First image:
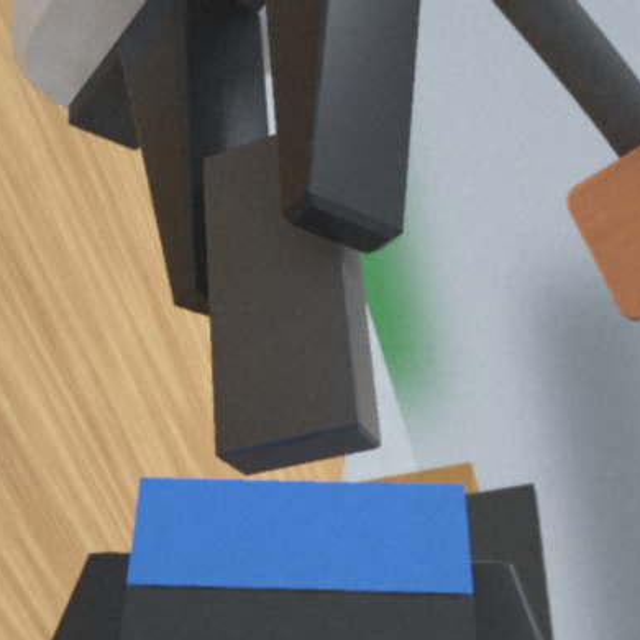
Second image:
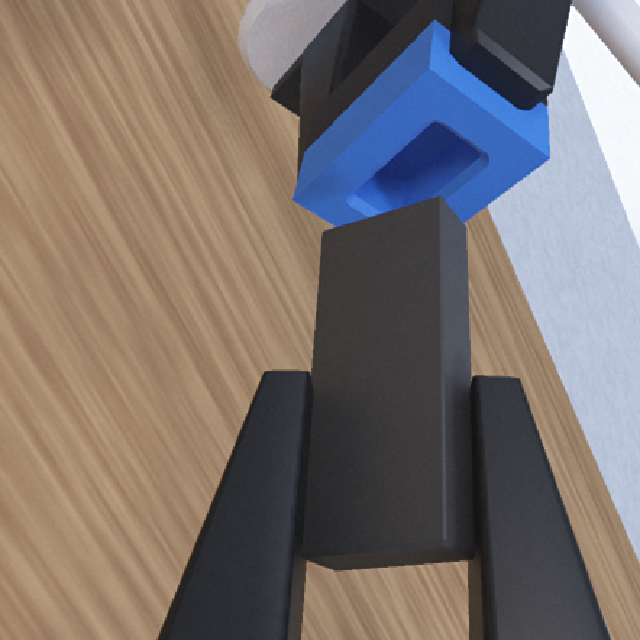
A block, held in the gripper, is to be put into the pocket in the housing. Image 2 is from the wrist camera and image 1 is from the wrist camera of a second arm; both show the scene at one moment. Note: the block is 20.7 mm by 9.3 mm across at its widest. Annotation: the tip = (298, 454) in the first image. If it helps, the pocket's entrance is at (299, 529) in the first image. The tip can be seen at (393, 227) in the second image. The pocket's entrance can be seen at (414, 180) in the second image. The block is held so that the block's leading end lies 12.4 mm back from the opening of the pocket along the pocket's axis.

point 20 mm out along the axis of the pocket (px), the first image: (302, 395)
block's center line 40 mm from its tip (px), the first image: (279, 204)
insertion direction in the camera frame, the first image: [-0.04, 0.85, -0.52]
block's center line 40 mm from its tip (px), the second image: (387, 483)
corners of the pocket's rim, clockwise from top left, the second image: (351, 199), (434, 125), (483, 160), (397, 228)
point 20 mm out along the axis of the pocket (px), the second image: (404, 270)
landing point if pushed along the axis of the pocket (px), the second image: (400, 173)
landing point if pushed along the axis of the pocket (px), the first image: (296, 538)
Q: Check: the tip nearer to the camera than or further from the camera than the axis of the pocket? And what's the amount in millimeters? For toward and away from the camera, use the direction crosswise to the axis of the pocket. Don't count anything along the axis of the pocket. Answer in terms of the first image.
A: further, 2.7 mm
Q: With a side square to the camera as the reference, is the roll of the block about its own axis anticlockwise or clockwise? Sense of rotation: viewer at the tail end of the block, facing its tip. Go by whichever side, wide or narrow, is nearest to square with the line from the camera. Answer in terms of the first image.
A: clockwise
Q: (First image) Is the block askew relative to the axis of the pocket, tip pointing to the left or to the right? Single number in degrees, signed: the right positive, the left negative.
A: +5
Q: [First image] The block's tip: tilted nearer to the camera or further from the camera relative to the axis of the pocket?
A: further
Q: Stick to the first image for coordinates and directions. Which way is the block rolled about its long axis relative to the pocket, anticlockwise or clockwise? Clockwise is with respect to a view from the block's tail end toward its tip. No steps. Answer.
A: clockwise
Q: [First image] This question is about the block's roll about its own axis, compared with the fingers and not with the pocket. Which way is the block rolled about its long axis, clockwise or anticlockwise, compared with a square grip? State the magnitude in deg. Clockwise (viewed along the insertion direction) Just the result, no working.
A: anticlockwise, 29°
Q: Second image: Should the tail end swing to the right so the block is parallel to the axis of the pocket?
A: no
